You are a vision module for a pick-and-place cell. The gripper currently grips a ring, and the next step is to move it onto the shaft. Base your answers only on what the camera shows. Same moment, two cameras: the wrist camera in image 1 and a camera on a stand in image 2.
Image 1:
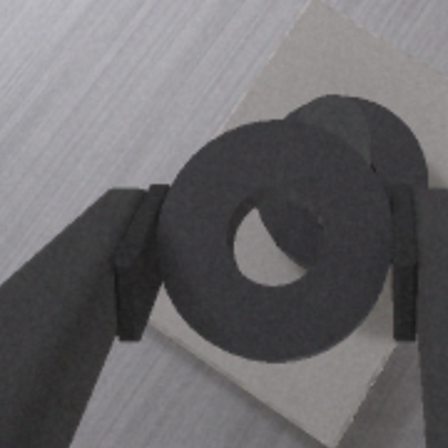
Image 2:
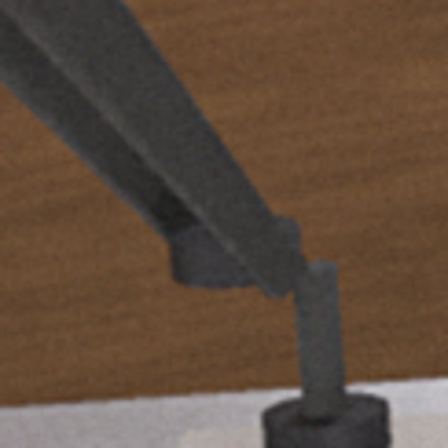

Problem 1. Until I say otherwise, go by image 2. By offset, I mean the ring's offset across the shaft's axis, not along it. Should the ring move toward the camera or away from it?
away

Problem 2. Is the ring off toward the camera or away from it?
toward

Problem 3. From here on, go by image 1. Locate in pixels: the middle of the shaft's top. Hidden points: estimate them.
(331, 130)

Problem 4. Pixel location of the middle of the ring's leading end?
(279, 245)

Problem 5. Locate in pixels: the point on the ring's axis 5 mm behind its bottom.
(277, 240)

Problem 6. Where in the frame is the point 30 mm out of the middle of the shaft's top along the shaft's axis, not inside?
(318, 52)

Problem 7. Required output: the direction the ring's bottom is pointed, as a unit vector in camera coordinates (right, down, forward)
[-0.02, 0.36, 0.93]

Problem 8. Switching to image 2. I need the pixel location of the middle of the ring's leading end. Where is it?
(237, 271)

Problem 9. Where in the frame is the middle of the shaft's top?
(314, 266)

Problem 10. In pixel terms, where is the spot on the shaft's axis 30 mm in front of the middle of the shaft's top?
(302, 121)

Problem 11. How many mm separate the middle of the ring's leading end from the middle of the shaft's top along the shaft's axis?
1 mm

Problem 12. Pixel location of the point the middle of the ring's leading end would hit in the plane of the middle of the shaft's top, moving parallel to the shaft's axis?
(237, 274)

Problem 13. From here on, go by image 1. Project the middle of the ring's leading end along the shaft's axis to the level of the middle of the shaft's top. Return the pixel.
(280, 246)
